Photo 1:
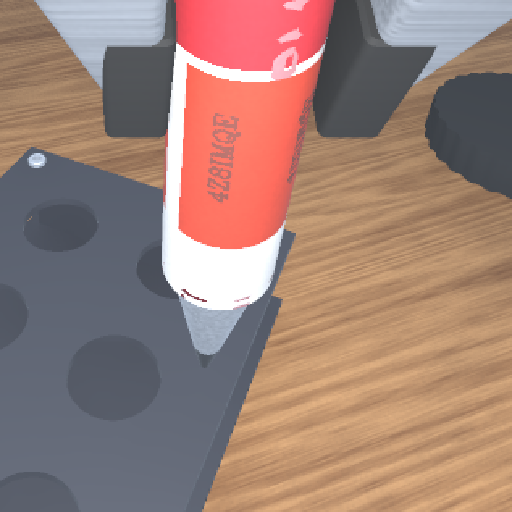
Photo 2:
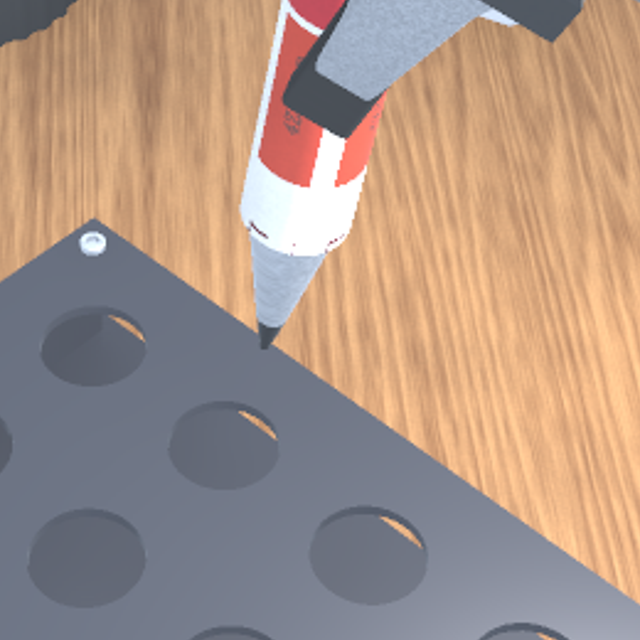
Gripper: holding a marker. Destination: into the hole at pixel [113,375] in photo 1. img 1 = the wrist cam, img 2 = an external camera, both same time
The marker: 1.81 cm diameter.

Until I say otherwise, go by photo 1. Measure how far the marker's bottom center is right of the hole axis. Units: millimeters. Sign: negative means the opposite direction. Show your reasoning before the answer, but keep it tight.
Bottom at [204, 363], hole at [113, 375]
Gap along the axis ≈ 6.7 mm
Pushed straight in, it lands at [202, 383]
Its miss has a component of 88.9 px right
Scale that way ≈ 4.93 px/mm
Offset = 88.9 / 4.93 = 18.0 mm
Answer: 18.0
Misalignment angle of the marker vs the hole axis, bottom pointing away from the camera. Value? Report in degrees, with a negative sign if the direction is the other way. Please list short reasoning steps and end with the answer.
Bottom at [204, 363]
50 mm back along its center line: [225, 197]
If it were straight, that would be at [225, 167]
The difference has a component of 27.9 px towards the camera
At about 4.43 px/mm, that's 27.9 / 4.43 = 6.3 mm
Its top leans asin(6.3 / 50) = 7° that way, so its bottom points away from the camera
Answer: 7
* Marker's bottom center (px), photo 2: [264, 345]
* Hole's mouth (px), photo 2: [224, 444]
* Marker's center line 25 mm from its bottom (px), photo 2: [286, 251]
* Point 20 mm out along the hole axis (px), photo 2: [225, 367]
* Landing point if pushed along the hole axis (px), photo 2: [263, 371]
